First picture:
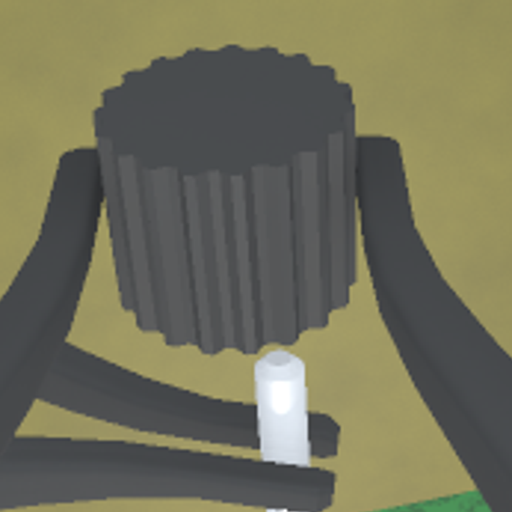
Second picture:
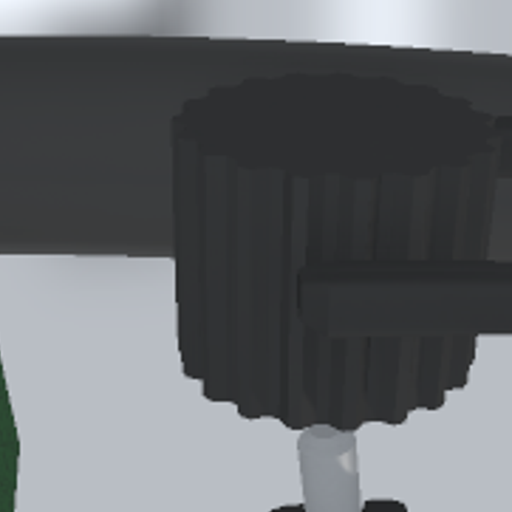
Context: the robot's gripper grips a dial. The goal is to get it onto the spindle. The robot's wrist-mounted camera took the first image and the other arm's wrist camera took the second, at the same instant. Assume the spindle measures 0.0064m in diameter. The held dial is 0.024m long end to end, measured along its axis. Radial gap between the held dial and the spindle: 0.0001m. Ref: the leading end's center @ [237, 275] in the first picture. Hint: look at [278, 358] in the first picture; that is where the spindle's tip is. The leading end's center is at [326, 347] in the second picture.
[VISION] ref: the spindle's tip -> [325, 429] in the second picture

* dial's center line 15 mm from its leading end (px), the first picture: [228, 170]
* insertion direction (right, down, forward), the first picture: [0.02, 0.91, 0.42]
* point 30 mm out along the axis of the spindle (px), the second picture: [302, 171]
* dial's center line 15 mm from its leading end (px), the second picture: [332, 207]
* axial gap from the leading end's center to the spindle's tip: 12.9 mm
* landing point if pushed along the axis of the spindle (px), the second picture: [335, 452]
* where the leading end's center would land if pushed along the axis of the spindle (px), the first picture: [244, 362]
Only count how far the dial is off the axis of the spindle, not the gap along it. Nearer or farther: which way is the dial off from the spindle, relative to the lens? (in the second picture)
Nearer
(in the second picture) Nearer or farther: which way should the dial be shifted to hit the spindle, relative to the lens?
Farther
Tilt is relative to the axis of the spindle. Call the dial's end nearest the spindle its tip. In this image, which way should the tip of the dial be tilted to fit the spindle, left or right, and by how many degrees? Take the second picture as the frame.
Right, 6.3 degrees
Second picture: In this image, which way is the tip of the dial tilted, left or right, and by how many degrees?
Left, 6.3 degrees
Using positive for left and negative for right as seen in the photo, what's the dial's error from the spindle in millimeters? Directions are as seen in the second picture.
-0.9 mm
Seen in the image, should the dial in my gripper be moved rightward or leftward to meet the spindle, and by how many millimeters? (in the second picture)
Leftward, 0.9 mm
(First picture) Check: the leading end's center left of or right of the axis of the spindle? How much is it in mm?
4.4 mm left
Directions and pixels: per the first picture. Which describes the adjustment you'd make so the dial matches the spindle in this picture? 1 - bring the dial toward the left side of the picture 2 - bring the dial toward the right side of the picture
2
